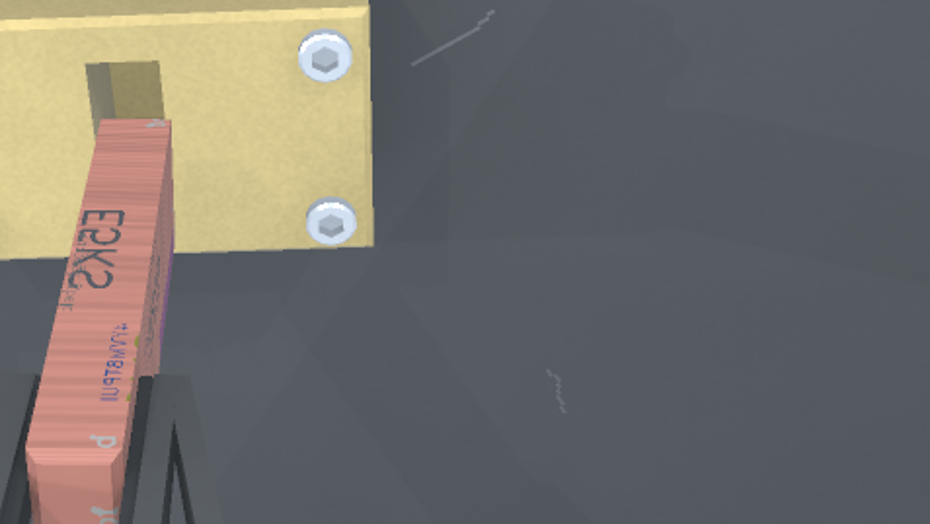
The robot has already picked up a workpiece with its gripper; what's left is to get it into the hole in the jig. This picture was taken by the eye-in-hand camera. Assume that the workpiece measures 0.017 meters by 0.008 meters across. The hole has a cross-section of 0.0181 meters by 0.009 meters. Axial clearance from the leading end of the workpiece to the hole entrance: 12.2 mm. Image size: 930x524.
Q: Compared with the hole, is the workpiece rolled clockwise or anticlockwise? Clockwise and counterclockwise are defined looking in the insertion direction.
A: clockwise
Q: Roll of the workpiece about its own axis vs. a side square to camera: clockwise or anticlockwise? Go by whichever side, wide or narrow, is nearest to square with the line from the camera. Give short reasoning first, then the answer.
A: Across its tip, its midline runs from (113, 177) to (165, 177)
Square to the camera, that would run from (113, 173) to (165, 181)
So it's rolled about 10° anticlockwise
So: anticlockwise
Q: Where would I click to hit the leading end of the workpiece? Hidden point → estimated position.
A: (139, 177)
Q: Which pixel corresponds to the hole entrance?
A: (129, 126)
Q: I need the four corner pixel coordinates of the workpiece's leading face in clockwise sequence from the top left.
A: (110, 121), (163, 122), (167, 230), (116, 230)
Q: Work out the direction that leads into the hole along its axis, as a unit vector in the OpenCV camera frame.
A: [-0.01, -0.51, 0.86]
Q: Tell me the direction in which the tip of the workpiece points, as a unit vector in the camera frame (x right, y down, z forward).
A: [-0.01, -0.51, 0.86]
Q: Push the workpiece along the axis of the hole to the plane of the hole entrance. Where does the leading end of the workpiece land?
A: (148, 125)
